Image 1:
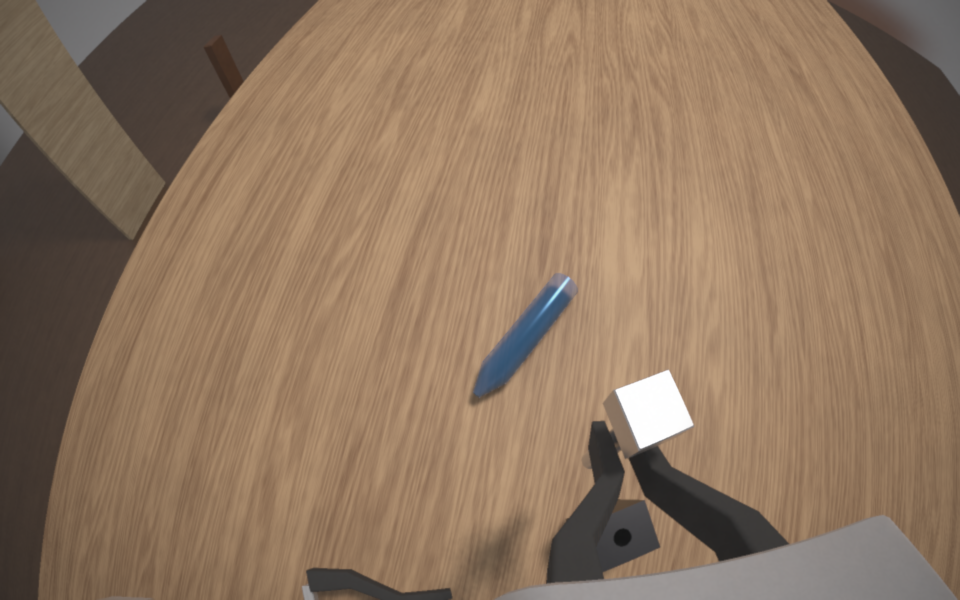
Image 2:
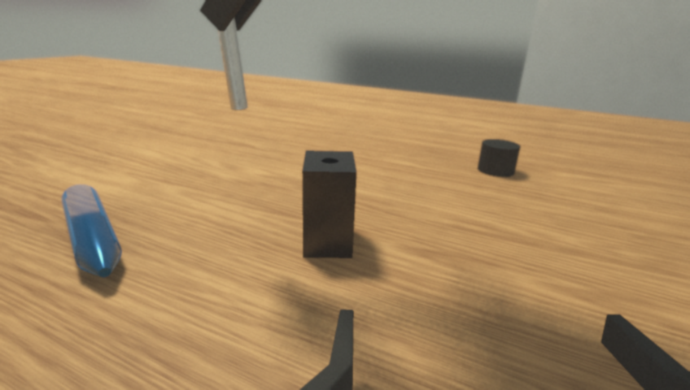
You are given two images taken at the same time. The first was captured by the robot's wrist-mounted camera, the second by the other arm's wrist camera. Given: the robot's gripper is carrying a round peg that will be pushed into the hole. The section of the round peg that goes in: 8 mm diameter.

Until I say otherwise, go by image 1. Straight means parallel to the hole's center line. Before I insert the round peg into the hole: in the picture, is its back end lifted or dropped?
Lifted
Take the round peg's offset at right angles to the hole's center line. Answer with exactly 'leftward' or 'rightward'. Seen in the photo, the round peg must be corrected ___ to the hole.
rightward
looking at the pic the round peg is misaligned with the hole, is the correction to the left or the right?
to the right
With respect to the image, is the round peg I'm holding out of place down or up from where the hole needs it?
up
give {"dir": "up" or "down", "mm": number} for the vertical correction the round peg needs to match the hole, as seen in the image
{"dir": "down", "mm": 38.8}
